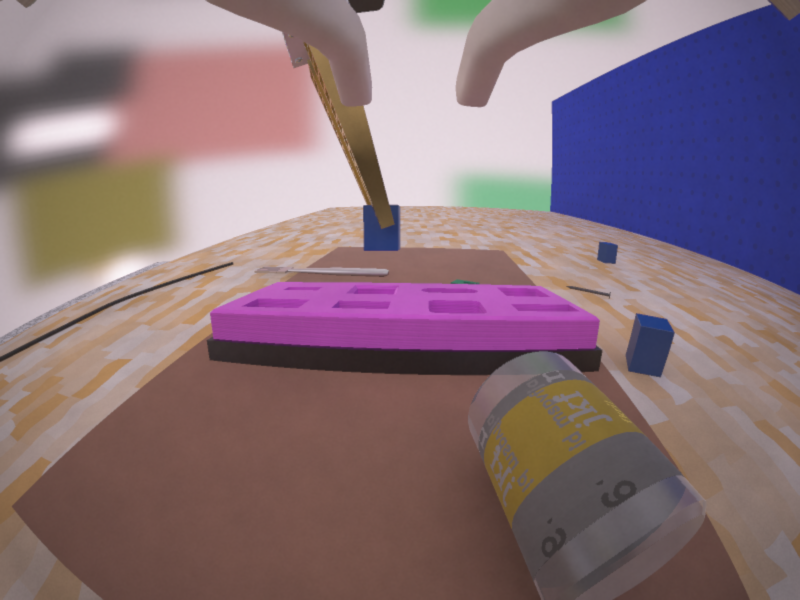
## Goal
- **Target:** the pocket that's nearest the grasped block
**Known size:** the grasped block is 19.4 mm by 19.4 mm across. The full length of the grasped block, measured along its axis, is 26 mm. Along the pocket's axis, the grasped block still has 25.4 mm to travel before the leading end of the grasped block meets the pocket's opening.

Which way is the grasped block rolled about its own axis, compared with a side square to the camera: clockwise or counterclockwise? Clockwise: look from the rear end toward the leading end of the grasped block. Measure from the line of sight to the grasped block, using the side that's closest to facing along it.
clockwise
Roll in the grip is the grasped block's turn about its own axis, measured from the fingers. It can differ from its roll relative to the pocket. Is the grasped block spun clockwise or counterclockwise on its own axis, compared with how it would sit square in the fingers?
clockwise
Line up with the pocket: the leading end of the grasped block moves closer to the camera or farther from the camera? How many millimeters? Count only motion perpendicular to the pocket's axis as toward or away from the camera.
Can't tell exactly from this view: probably between 1.0 mm farther and 15.0 mm farther. A closer look or another angle would help.
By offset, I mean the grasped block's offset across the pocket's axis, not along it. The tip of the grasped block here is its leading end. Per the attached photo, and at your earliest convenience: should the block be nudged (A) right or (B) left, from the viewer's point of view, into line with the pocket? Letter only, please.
B
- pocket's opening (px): x=373, y=289
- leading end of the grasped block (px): x=382, y=249
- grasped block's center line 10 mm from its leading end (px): x=382, y=232
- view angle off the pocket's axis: 79 degrees
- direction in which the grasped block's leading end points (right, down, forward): [0.00, 0.98, 0.21]
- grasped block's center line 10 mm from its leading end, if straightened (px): x=382, y=232
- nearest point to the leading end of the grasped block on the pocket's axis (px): x=373, y=248
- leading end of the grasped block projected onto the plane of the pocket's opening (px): x=383, y=292
